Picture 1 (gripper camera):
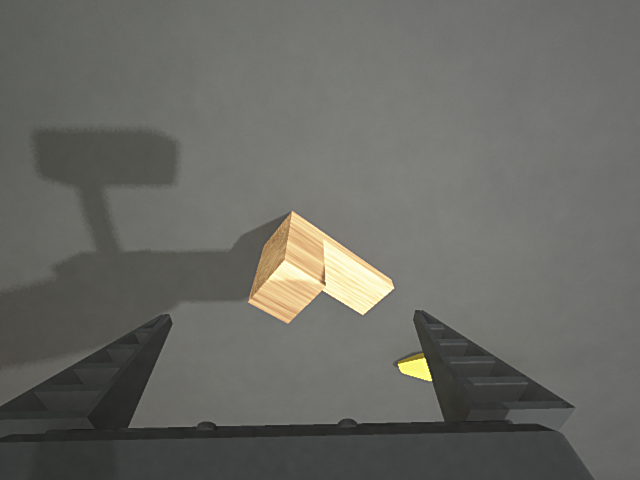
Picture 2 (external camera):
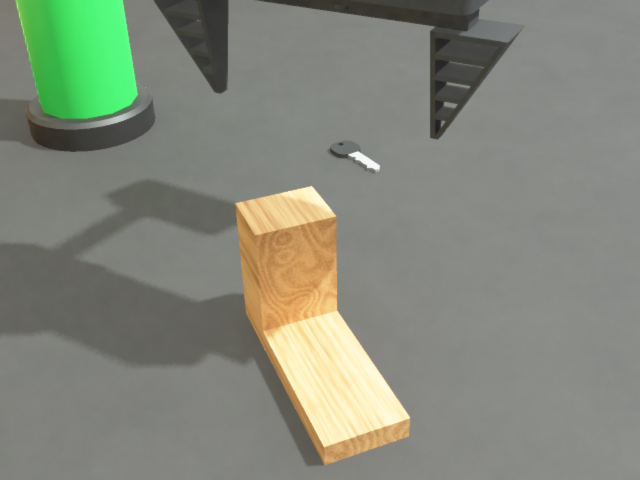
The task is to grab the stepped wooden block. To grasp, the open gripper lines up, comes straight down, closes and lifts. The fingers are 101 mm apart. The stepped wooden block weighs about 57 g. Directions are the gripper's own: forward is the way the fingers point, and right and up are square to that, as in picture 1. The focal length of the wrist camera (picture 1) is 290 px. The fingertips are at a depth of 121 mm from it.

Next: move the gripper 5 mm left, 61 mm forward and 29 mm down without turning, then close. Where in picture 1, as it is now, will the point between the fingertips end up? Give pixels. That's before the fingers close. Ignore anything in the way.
(293, 280)

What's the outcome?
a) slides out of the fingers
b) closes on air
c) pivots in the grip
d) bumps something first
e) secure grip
e
